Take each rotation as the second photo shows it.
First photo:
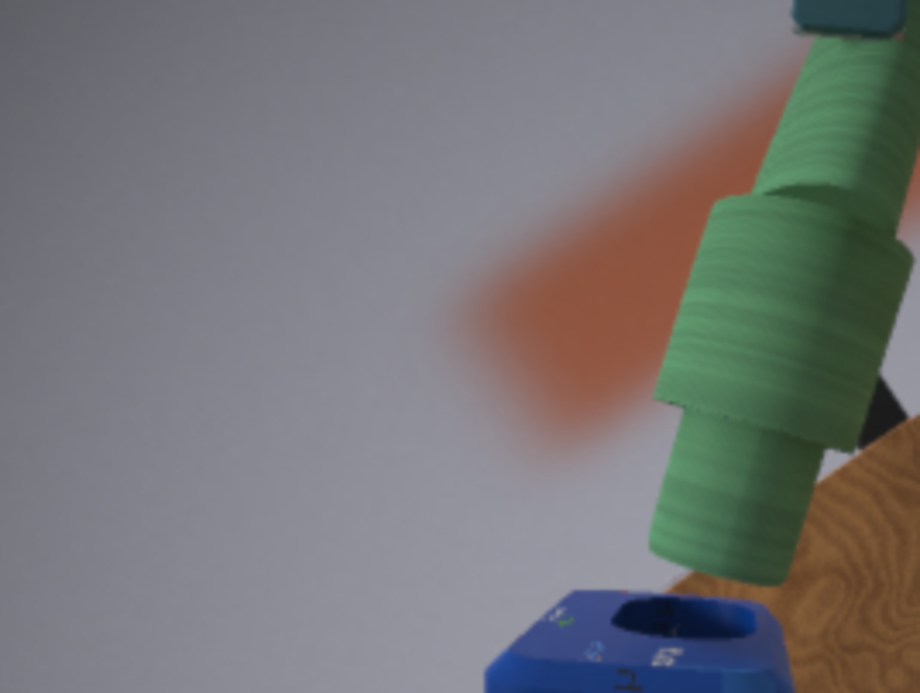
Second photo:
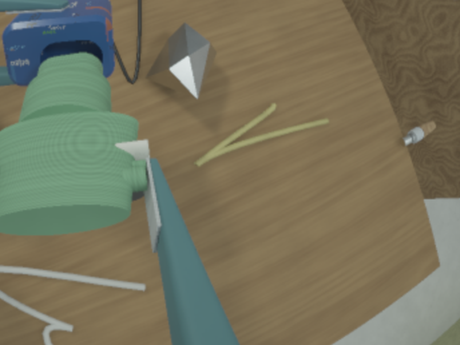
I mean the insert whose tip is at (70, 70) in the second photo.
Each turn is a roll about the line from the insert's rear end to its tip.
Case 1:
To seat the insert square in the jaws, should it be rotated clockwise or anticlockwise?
clockwise
